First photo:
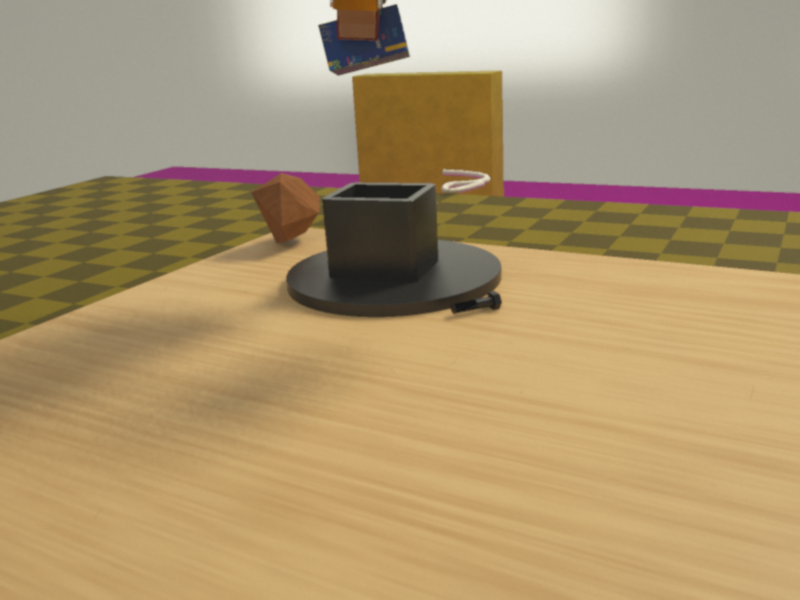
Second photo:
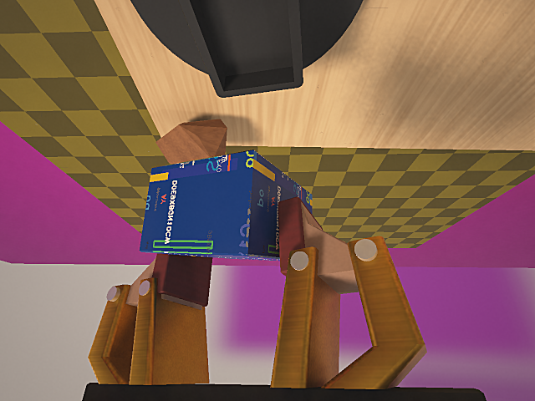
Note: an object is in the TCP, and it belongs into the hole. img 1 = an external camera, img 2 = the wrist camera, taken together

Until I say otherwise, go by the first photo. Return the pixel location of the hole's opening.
(379,191)
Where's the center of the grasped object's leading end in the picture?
(371,64)
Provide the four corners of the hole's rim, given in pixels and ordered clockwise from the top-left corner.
(330,197), (355,184), (427,185), (407,199)
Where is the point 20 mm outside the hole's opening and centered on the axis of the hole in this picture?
(377,158)
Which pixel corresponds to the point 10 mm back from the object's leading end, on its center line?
(367,46)
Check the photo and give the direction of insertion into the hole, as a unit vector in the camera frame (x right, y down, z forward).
[0.06, 0.94, 0.33]
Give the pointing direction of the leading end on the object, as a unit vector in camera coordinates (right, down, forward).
[0.24, 0.95, 0.19]
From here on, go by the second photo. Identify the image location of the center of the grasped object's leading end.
(241,181)
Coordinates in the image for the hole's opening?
(248,45)
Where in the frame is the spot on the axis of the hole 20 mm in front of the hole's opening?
(247,73)
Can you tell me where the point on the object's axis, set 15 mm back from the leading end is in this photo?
(238,223)
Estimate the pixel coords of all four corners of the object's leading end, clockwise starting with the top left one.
(153,167), (253,149), (310,193), (234,199)
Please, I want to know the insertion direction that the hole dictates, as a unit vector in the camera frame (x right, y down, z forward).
[0.02, -0.89, 0.45]
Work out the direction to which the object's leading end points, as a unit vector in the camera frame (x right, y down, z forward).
[0.05, -0.97, 0.23]
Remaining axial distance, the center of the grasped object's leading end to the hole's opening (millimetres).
75.7 mm
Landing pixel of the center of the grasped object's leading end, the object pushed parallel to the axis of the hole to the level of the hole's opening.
(248,45)
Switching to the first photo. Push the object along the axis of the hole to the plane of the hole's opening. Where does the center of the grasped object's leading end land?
(379,191)
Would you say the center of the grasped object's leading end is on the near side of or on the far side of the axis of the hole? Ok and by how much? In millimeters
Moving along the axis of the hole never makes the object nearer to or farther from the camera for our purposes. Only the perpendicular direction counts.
0.1 mm to the far side
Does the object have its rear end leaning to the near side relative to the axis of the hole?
No
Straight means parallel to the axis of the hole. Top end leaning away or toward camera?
away
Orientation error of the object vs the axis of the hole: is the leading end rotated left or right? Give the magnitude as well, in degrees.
10.3° right
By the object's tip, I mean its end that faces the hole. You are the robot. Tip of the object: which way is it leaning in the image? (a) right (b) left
a
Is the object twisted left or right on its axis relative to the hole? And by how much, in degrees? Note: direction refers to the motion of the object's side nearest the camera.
17.6° right
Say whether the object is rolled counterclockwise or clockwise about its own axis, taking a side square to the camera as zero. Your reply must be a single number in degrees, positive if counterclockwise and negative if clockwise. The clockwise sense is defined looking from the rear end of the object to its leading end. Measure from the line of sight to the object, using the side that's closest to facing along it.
-3.5
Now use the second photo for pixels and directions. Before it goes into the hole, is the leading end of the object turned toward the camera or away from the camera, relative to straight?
toward
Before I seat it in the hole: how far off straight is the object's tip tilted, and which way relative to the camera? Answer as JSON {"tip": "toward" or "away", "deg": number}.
{"tip": "toward", "deg": 13.5}
